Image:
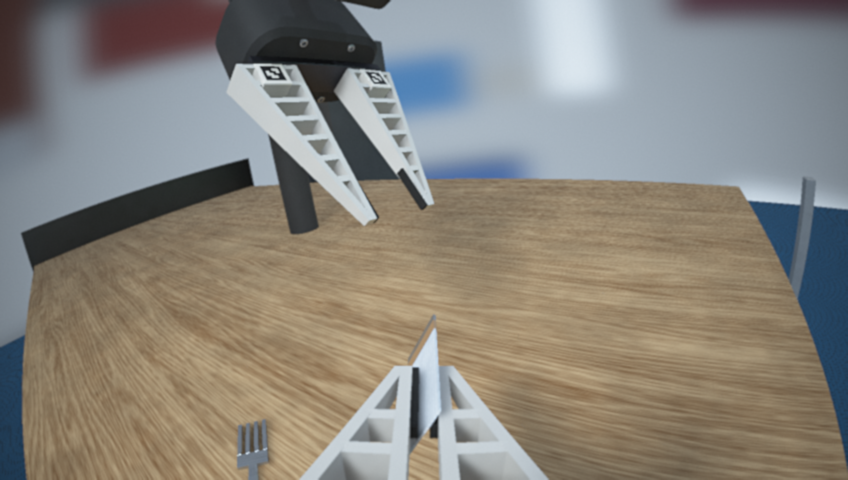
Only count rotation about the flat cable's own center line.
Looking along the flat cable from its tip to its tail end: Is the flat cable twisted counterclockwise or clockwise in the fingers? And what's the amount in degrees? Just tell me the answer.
counterclockwise, 26°
